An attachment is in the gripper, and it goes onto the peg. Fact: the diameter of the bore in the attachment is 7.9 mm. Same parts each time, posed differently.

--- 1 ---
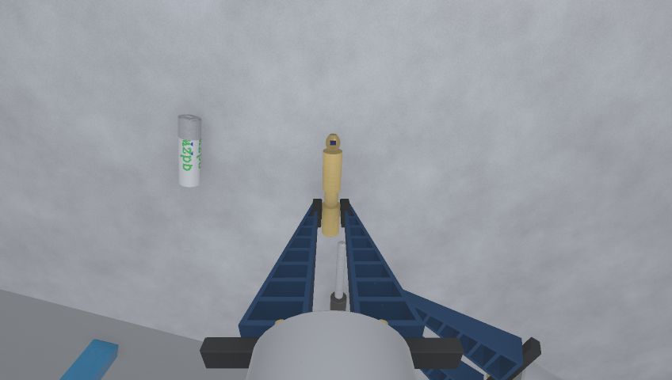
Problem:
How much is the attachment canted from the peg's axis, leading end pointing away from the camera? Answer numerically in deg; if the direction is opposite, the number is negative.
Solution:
+2

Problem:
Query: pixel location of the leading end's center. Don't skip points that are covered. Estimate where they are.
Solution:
(330, 231)

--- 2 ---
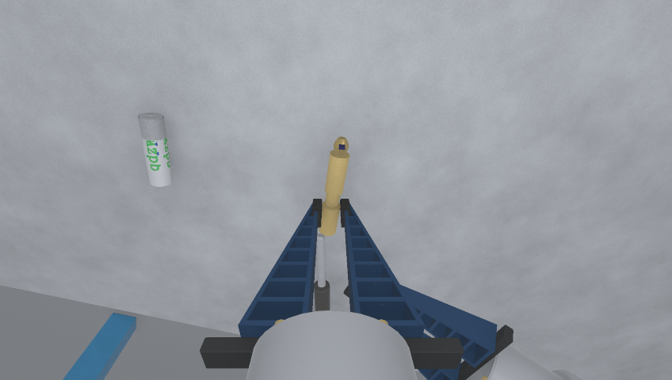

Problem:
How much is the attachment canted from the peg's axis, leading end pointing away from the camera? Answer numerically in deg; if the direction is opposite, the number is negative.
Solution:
+1

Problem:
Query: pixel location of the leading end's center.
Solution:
(327, 230)

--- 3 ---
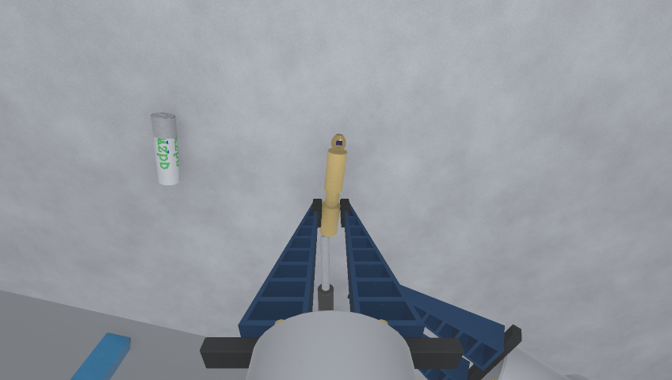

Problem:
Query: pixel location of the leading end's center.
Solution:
(328, 231)

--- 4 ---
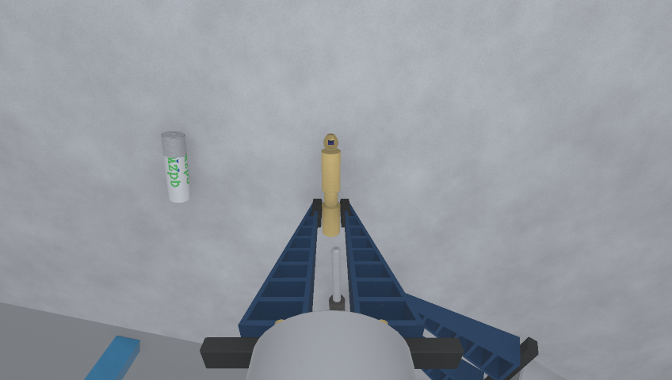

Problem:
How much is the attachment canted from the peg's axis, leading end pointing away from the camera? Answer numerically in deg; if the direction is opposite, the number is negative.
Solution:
0

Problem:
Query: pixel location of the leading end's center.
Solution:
(331, 231)

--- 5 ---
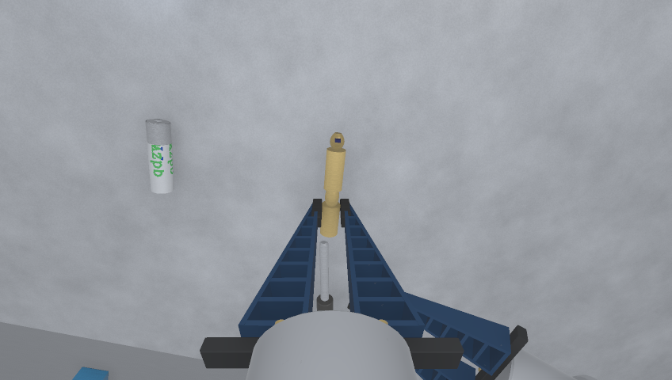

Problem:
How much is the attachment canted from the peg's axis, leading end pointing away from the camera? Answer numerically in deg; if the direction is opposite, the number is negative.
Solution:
0

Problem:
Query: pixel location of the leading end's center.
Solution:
(328, 232)

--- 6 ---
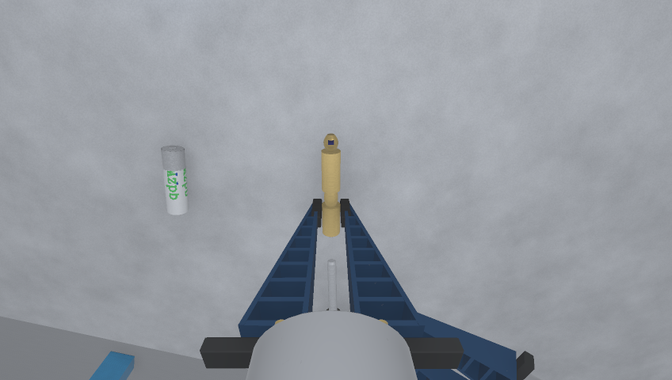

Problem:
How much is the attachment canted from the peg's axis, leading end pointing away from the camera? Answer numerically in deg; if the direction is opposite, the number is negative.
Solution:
+2

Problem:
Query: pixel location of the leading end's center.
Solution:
(331, 231)

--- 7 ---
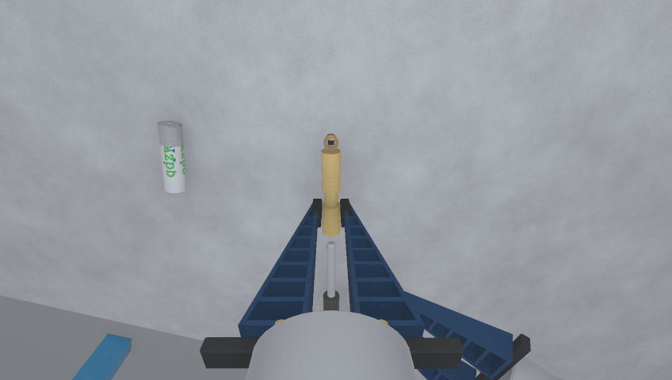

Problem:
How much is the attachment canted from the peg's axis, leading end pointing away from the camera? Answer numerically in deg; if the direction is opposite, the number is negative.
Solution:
0

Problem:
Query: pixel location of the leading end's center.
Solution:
(331, 231)

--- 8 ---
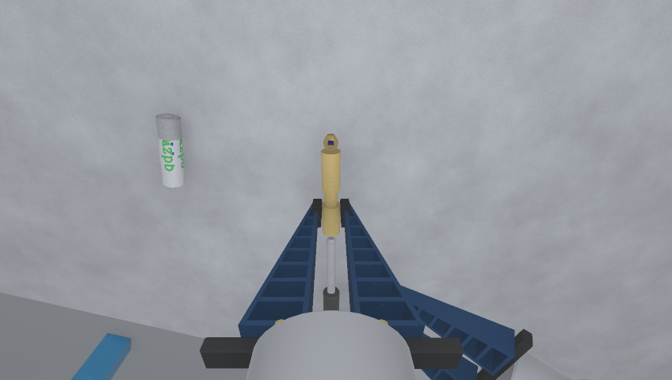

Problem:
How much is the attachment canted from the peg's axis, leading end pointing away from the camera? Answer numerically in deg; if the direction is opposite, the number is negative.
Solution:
0

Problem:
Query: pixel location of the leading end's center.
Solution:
(331, 231)
